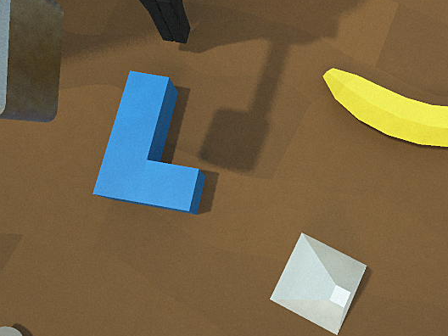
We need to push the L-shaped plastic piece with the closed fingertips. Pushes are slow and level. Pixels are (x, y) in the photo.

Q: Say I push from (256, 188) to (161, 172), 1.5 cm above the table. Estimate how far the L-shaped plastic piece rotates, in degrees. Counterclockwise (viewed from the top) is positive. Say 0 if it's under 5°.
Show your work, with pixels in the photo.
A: In the photo, it goes mostly left.
The center of mass is at (148, 152).
The push's line passes below the center of mass.
Pushing left, below the center of mass, turns it clockwise.
Answer: -11
